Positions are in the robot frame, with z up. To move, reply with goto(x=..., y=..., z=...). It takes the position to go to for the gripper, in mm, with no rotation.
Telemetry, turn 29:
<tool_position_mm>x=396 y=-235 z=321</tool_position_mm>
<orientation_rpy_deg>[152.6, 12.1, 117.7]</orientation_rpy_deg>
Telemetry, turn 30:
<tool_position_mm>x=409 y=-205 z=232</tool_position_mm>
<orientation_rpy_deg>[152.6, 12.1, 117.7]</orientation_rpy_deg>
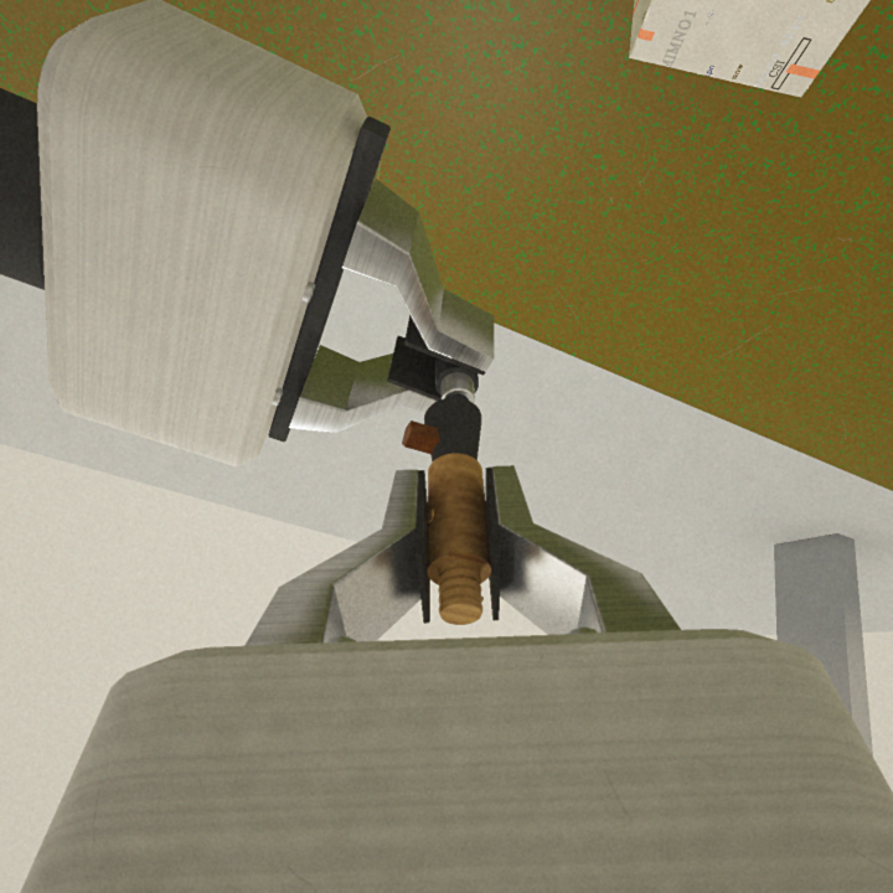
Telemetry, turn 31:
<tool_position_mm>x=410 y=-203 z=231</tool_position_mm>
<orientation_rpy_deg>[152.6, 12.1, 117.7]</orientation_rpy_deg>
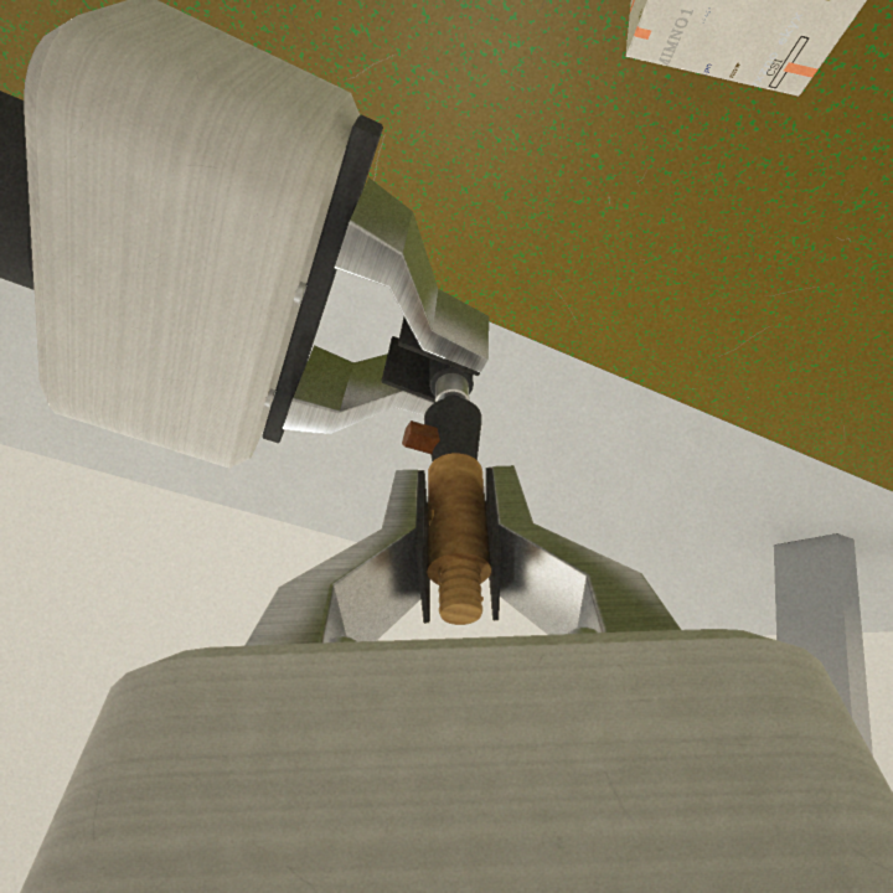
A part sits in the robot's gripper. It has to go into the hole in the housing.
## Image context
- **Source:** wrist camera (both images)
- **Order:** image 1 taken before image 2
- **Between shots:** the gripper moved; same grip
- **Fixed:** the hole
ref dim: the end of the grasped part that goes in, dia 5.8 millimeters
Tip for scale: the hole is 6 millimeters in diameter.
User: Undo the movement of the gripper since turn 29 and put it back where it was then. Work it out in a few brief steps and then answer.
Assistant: Now at x=410 y=-203 z=231
Move by x=-14 y=-32 z=90
x: 410 - 14 = 396
y: -203 - 32 = -235
z: 231 + 90 = 321
Final answer: goto(x=396, y=-235, z=321)
